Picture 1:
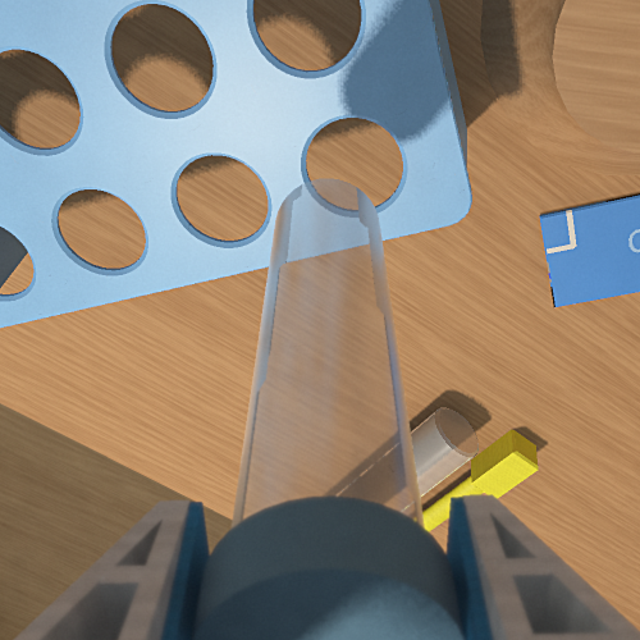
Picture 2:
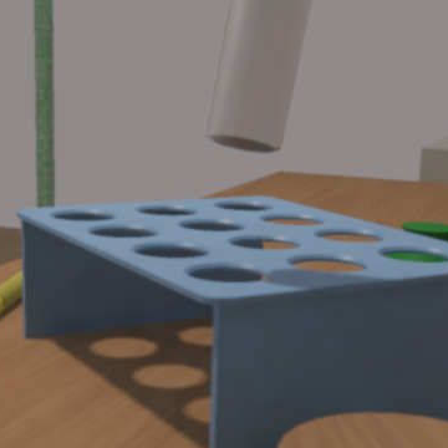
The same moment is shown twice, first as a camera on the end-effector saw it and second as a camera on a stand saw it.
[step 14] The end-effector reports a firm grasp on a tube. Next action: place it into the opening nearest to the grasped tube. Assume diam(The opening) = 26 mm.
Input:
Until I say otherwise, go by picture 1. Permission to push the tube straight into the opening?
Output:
No. Swing the tube's tail end 5° left and 9° away from the camera, pivoting on its tip. Shift the tube 2.8 mm right and 2.8 mm away from the camera. Then guide it straight in.
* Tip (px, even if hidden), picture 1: (327, 229)
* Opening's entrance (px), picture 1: (353, 168)
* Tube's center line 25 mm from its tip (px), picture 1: (327, 274)
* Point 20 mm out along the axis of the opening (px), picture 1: (345, 203)
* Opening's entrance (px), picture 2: (229, 272)
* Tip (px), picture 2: (242, 143)
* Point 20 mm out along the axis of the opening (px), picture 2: (231, 208)
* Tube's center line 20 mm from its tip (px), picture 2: (255, 78)
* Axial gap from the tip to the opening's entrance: 39.7 mm
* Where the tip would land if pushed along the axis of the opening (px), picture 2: (237, 270)
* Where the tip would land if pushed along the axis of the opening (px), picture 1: (345, 155)

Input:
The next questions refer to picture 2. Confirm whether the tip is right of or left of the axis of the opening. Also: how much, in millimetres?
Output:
2.7 mm right

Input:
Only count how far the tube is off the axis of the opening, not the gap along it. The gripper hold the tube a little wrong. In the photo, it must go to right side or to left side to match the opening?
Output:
Left side
